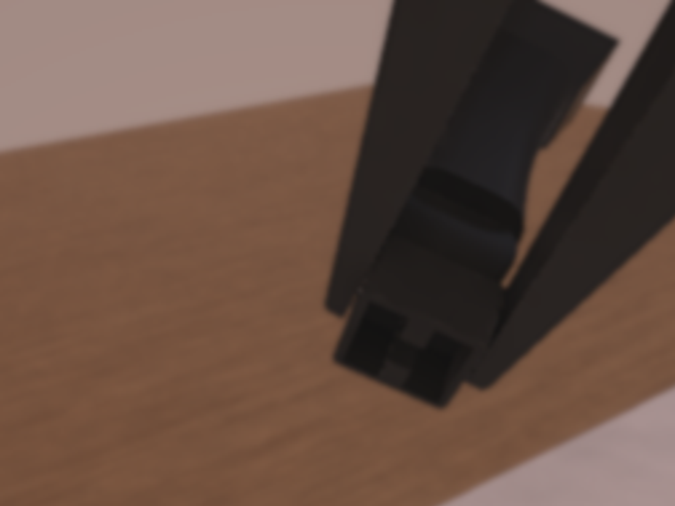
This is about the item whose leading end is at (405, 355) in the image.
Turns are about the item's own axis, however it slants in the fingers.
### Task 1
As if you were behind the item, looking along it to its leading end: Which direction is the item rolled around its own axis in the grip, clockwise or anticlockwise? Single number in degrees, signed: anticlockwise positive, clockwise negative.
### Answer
-5
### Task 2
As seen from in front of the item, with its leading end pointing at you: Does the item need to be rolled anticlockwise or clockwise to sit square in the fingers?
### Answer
Clockwise
